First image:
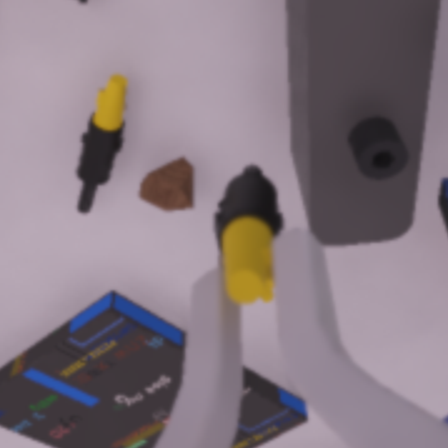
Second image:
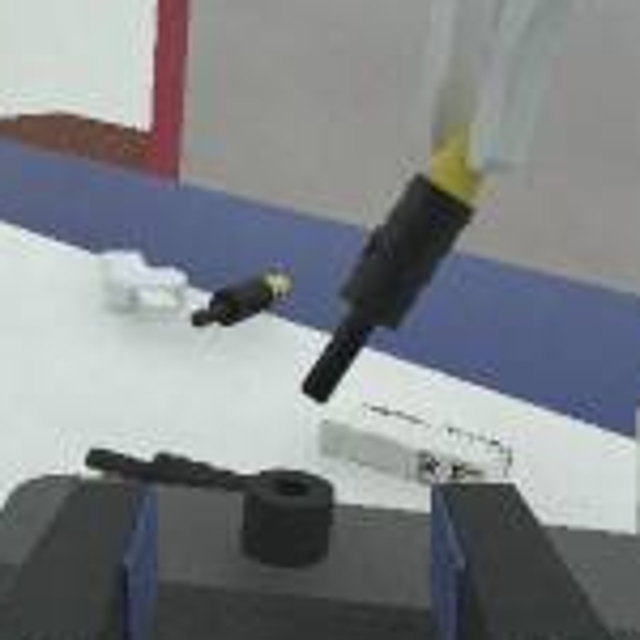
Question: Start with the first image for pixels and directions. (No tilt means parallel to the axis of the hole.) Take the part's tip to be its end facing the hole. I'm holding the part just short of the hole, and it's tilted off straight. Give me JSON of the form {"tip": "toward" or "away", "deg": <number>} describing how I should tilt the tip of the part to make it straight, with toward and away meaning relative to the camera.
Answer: {"tip": "toward", "deg": 27}
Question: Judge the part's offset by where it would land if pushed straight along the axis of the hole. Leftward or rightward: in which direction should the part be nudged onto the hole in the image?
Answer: Rightward
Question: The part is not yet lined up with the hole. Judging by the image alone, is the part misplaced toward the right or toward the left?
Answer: Toward the left
